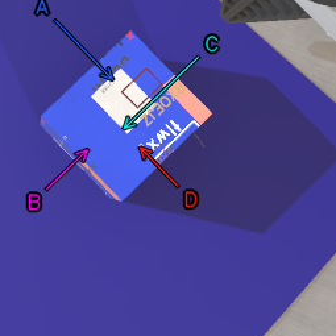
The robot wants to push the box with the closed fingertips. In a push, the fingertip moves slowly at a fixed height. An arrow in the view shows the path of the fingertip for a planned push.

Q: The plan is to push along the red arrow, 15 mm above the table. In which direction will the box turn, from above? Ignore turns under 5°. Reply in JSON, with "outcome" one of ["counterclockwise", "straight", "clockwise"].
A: {"outcome": "straight"}
